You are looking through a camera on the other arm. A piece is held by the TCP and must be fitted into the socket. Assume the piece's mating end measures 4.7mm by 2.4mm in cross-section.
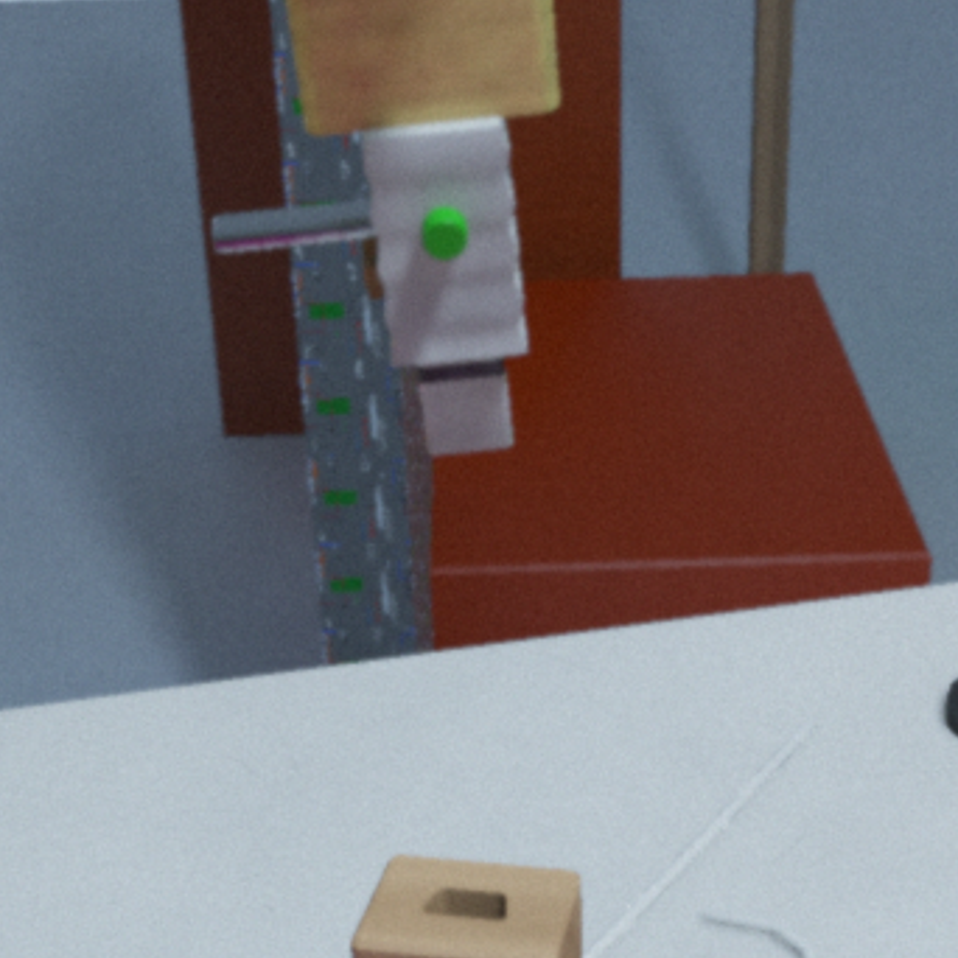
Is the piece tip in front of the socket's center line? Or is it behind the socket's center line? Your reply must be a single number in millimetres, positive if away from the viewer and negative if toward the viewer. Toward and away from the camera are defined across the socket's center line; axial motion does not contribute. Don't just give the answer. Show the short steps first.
Leading end at [469, 440], socket at [468, 903]
Gap along the axis ≈ 29.7 mm
Pushed straight in, it lands at [488, 885]
Its miss has a component of 16.9 px away from the viewer
Scale that way ≈ 9.12 px/mm
Offset = 16.9 / 9.12 = 1.9 mm
Answer: +1.9
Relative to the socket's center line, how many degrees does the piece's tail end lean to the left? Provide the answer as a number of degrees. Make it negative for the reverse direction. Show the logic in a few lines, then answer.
Leading end at [469, 440]
20 mm back along its center line: [432, 112]
If it were straight, that would be at [455, 85]
The difference has a component of 24.3 px to the left
At about 19.34 px/mm, that's 24.3 / 19.34 = 1.3 mm
Its tail end leans asin(1.3 / 20) = 4° that way, so its leading end points to the right
Answer: +4
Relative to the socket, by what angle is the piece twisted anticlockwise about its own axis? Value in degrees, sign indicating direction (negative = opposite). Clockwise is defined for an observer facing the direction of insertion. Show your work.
Across its leading end, its midline runs from [428, 444] to [510, 436]
Matched to the socket, that would run from [429, 439] to [510, 442]
So it's rolled about 14° anticlockwise
Answer: +14
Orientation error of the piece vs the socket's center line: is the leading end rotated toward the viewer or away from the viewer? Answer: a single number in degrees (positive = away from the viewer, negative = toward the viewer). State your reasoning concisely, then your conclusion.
If it were straight, the piece would be seen about 69° from end-on
It's seen about 57° from end-on
Its tail end leans 69 - 57 = 12° toward the viewer, so its leading end points away from the viewer
Answer: +12
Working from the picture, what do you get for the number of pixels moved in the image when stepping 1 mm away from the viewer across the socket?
9.2
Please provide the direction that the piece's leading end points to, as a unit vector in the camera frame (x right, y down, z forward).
[0.09, 0.81, 0.58]
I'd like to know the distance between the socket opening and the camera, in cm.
12.7 cm
